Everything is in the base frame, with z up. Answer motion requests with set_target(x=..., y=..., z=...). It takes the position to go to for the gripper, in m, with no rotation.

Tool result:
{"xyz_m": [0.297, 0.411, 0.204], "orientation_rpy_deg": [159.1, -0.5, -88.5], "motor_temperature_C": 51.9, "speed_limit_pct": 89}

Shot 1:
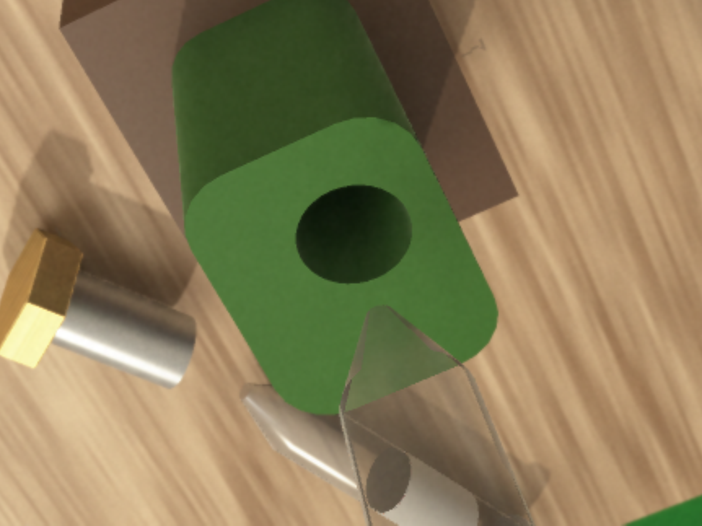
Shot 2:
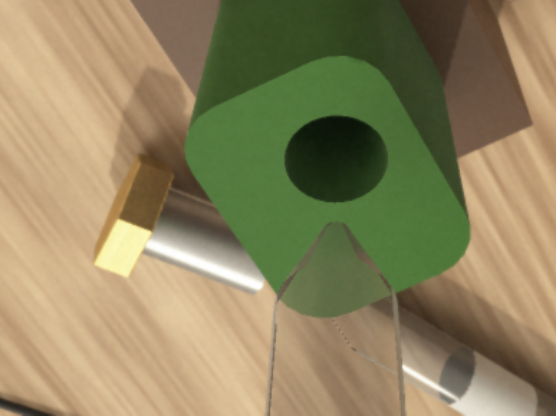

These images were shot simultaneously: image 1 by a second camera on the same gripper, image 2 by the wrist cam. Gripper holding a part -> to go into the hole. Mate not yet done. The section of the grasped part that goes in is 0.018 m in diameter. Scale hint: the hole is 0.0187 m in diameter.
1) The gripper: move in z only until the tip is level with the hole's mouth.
set_target(x=0.297, y=0.411, z=0.185)
